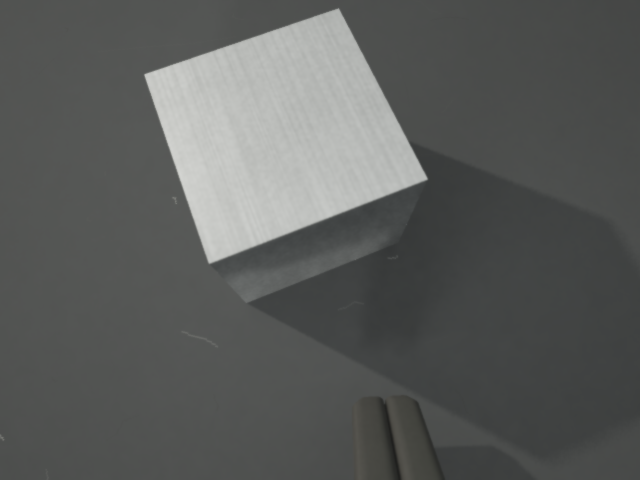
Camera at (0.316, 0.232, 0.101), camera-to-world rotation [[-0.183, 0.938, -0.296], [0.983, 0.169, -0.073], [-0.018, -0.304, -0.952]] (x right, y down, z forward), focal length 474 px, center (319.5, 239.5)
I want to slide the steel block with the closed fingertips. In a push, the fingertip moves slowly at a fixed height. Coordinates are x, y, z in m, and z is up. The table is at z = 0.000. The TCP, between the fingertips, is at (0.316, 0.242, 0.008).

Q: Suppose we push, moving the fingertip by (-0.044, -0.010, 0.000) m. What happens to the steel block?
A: It slides, and turns counterclockwise by about 30° (seen from above).

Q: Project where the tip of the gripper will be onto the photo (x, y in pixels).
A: (367, 181)

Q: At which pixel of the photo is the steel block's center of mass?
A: (288, 169)

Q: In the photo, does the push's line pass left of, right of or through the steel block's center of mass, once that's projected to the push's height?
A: Right of it
